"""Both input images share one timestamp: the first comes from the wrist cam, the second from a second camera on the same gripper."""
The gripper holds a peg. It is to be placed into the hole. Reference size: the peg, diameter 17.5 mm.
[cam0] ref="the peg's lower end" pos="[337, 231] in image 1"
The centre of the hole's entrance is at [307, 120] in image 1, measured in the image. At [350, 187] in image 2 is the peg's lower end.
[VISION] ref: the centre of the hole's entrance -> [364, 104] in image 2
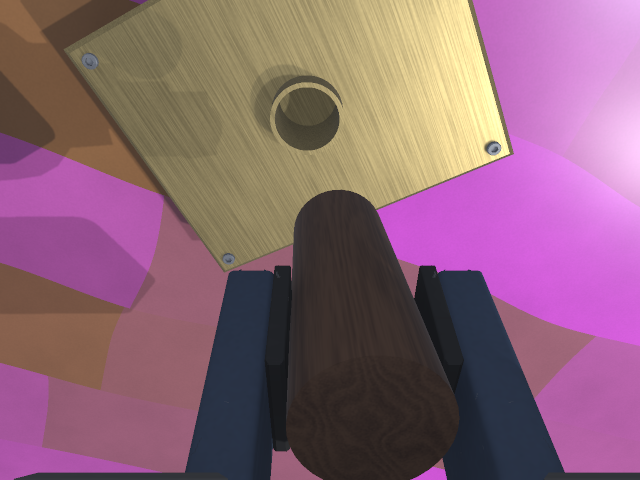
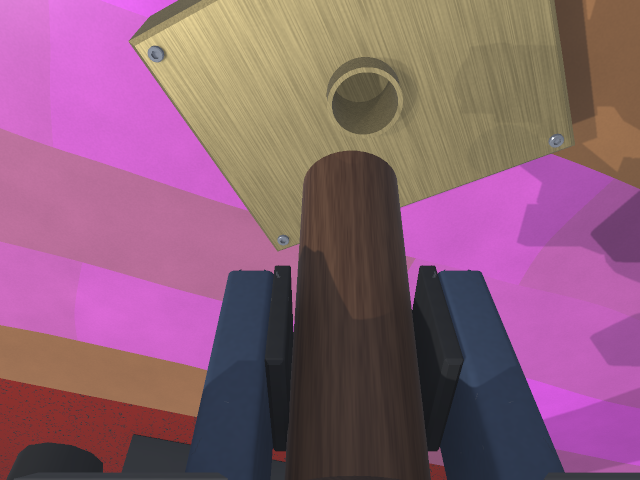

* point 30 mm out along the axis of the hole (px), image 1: [306, 164]
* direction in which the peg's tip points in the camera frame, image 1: [-0.03, -0.40, 0.92]
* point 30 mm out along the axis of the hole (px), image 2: [373, 164]
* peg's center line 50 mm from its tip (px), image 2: [356, 473]
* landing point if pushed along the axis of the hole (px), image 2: [341, 81]
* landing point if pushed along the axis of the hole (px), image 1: [330, 142]

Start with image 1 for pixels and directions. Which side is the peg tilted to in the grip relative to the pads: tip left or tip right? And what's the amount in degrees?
left, 2 deg

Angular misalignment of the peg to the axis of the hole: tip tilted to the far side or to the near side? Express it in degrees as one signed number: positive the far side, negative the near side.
+9

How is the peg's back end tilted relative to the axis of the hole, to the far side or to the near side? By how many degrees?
near side, 9 deg

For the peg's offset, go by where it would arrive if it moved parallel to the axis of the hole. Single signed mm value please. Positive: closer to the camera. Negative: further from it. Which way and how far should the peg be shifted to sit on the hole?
7

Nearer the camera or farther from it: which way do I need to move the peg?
Nearer the camera.

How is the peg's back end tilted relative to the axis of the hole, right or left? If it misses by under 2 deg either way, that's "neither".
neither

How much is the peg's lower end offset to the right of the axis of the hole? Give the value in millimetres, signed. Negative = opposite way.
+6

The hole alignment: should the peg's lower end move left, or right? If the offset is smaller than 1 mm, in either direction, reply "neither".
left
